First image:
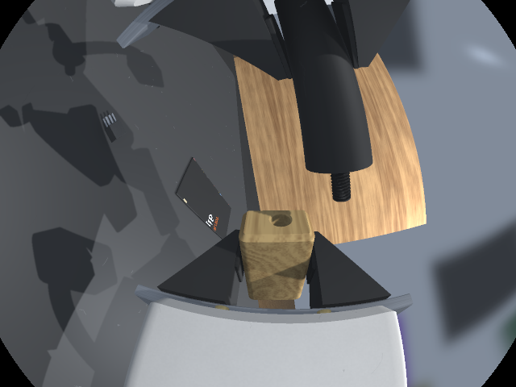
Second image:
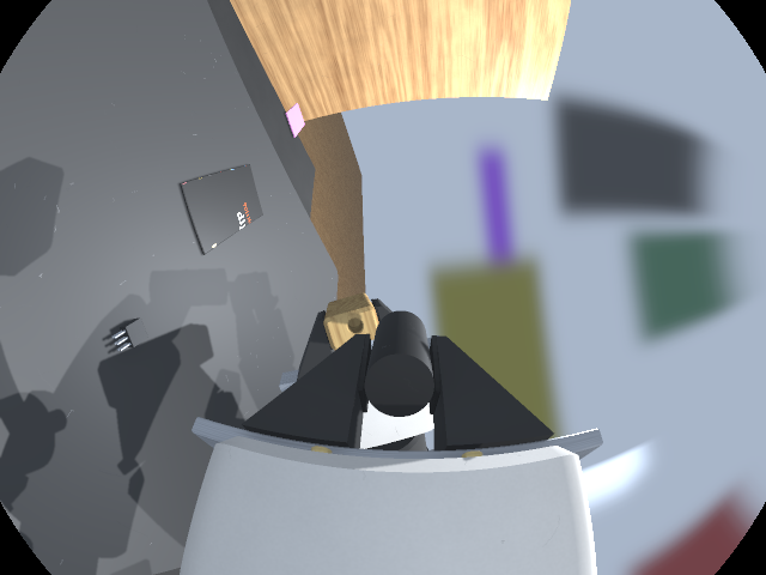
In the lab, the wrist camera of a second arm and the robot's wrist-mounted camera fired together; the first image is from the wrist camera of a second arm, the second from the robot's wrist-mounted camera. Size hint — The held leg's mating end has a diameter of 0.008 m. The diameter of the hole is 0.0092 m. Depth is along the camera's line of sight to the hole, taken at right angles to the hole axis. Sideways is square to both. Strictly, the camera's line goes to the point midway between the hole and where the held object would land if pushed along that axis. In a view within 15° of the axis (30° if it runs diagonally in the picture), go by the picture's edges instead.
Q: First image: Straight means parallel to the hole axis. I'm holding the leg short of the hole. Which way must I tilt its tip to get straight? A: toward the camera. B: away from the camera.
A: B
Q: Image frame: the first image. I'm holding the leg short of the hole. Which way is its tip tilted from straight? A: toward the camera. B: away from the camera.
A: A
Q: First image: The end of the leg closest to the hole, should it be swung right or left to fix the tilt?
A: It should be swung left.
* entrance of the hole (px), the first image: (280, 219)
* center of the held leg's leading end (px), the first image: (341, 198)
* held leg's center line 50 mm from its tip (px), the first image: (322, 70)
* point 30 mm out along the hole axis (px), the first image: (281, 156)
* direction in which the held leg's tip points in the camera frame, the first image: [0.22, 0.92, 0.34]
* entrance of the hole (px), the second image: (355, 326)
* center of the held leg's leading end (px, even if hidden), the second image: (401, 330)
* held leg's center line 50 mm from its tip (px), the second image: (400, 354)
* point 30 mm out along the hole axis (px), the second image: (358, 342)
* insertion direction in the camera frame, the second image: [-0.15, -0.13, 0.98]
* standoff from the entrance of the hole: 14.5 mm
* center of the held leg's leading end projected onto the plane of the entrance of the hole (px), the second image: (396, 323)
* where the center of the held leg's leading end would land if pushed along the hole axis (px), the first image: (335, 225)
